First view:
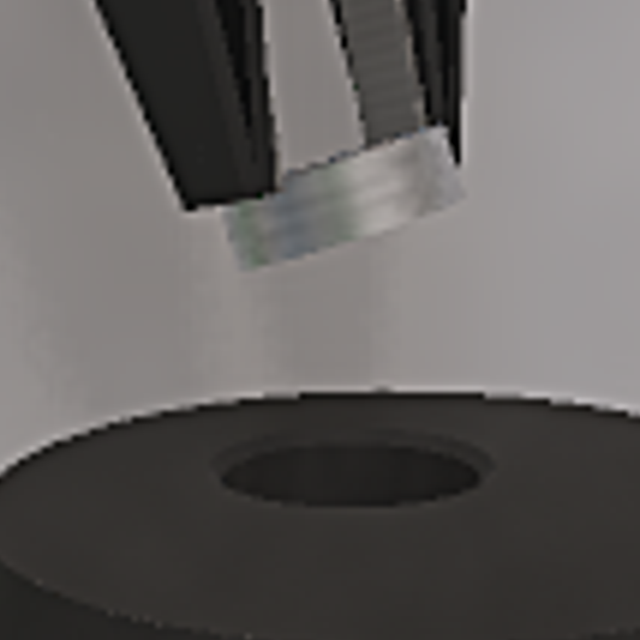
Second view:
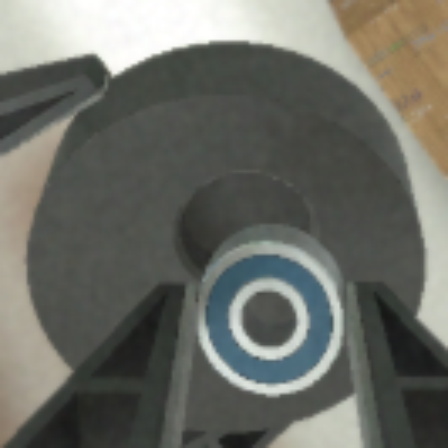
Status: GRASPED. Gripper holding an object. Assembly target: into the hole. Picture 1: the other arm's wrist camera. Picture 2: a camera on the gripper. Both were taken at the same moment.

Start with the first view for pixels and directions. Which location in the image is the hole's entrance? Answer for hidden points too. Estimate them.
(352, 464)

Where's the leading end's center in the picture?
(351, 233)

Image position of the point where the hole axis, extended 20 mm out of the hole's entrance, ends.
(354, 196)

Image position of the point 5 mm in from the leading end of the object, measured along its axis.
(334, 172)

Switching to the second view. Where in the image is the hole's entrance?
(246, 234)

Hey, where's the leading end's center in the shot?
(273, 296)

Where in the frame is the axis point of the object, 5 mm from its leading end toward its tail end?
(269, 315)

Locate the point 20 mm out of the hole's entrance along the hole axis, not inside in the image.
(243, 338)

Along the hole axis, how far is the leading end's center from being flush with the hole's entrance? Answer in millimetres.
16.4 mm

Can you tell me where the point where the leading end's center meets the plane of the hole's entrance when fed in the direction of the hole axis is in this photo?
(272, 216)

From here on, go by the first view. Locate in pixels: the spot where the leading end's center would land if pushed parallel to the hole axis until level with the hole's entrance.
(349, 446)

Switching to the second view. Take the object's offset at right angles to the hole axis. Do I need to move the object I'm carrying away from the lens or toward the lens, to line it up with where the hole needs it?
I need to move it away from the lens.

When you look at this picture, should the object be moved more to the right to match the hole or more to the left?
left

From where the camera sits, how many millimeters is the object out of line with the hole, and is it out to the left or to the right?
4.0 mm, to the right

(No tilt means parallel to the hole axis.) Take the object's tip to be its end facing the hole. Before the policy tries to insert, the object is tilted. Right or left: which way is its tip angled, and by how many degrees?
Right, 6.5 degrees

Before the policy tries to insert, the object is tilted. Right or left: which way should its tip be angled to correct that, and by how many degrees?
Left, 6.5 degrees

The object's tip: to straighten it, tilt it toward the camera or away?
Toward, by 16.6°.

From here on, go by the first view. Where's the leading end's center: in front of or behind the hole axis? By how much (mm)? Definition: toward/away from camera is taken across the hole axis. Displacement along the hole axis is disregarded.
5.2 mm behind

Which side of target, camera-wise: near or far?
Far.
